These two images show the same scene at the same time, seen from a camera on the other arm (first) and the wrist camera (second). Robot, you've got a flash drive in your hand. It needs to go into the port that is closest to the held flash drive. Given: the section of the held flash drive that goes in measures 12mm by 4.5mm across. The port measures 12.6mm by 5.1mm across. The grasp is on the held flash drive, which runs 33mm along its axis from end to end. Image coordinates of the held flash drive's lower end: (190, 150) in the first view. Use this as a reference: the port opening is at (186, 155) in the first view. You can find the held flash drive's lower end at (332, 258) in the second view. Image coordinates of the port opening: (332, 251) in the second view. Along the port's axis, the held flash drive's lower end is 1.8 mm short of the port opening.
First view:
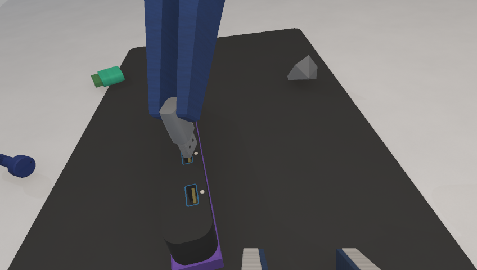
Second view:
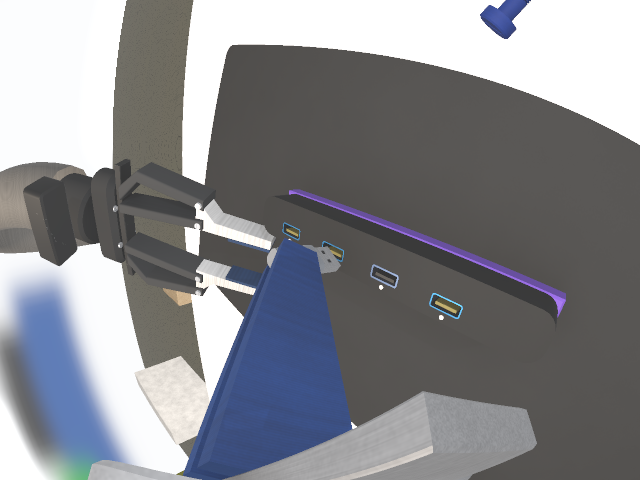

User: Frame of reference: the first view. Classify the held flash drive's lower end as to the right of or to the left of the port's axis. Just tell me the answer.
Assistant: Right
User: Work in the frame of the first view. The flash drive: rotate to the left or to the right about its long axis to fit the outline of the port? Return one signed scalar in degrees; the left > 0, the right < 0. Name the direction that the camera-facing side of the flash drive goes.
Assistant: -26
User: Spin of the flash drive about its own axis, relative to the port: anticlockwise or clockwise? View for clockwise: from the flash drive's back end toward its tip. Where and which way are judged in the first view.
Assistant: Clockwise
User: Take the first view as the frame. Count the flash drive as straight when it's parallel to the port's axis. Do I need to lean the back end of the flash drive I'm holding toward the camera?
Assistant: No.
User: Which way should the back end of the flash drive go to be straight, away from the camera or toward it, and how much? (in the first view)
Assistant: Away from the camera, 3 degrees.
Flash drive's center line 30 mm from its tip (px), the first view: (172, 109)
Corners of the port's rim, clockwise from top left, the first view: (181, 149), (190, 147), (192, 162), (183, 164)
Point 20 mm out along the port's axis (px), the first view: (179, 127)
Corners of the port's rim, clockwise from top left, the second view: (323, 241), (343, 251), (341, 261), (322, 251)
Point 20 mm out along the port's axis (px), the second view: (302, 260)
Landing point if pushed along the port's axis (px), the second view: (334, 258)
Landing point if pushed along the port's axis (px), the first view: (191, 152)
